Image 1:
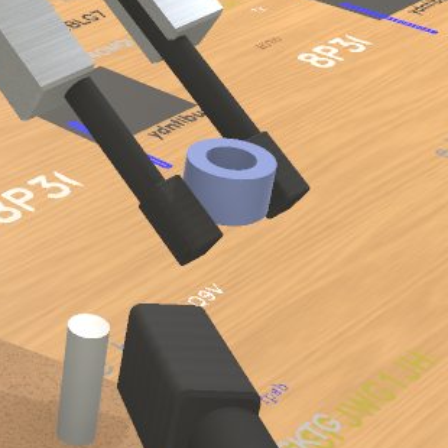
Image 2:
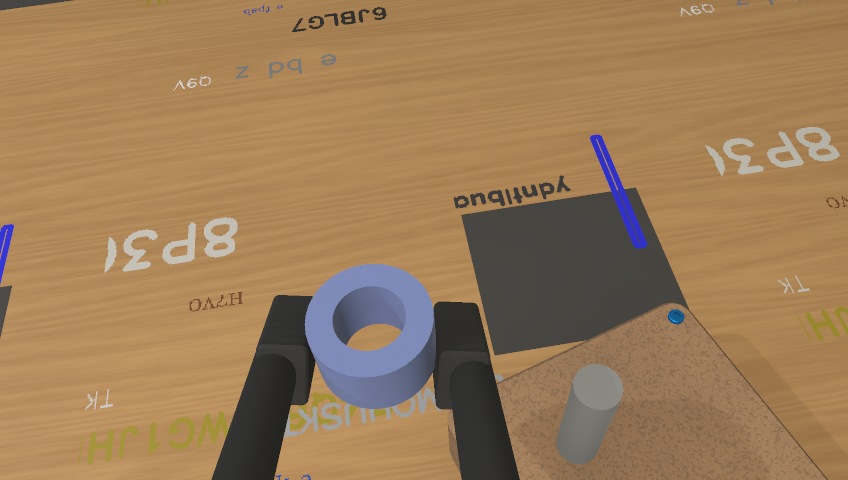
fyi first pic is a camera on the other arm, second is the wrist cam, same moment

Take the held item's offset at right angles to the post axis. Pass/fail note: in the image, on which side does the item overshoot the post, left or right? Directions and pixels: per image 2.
Left
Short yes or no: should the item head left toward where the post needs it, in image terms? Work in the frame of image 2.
No
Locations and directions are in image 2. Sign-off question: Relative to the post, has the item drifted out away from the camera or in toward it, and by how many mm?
In toward the camera, 6.7 mm
